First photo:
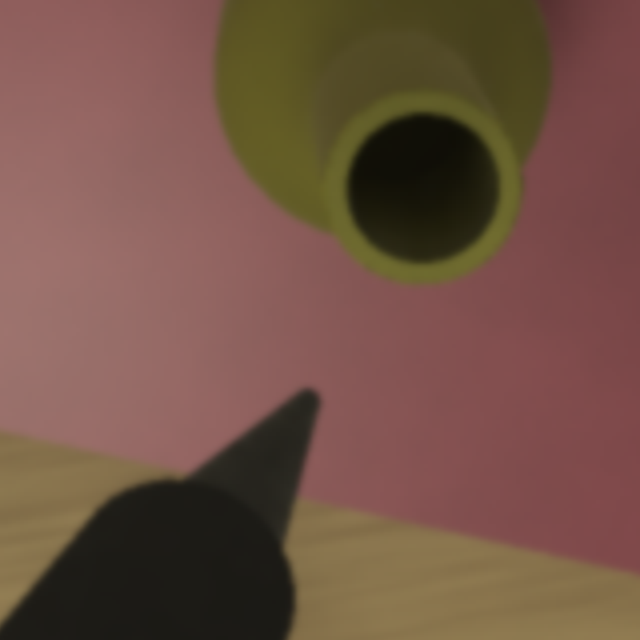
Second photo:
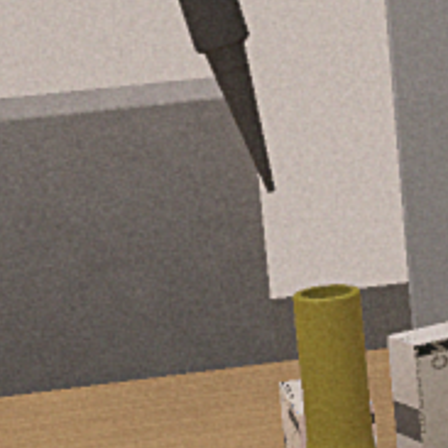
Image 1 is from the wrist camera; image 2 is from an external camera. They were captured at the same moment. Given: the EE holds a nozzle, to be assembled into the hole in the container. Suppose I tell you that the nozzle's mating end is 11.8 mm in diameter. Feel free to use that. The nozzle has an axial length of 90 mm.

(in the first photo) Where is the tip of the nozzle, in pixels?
(307, 401)
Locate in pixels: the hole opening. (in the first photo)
(423, 188)
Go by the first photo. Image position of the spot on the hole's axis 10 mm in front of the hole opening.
(430, 209)
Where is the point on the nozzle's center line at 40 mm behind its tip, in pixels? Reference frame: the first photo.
(195, 569)
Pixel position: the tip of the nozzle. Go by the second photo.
(271, 191)
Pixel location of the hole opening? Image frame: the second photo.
(326, 292)
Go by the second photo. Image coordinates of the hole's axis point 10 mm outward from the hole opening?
(323, 258)
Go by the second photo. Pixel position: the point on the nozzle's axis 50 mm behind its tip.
(215, 22)
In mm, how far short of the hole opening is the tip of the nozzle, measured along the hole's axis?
32.9 mm
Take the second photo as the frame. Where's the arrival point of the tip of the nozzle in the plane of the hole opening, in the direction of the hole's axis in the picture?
(282, 305)
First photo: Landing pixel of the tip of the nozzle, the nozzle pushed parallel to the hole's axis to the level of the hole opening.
(300, 306)
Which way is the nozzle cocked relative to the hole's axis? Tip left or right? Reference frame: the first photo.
right
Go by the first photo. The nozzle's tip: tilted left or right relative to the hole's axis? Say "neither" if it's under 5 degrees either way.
right
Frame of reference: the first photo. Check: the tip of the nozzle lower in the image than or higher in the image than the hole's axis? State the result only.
lower
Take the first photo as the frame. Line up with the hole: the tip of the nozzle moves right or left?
right
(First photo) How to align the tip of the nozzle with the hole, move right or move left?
right
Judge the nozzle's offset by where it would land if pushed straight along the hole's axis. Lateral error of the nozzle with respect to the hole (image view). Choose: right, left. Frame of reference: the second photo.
Left
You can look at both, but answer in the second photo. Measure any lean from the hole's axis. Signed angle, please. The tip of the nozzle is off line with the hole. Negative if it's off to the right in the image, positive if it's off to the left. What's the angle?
-12°
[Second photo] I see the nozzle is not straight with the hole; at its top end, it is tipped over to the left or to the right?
It is tipped to the left.
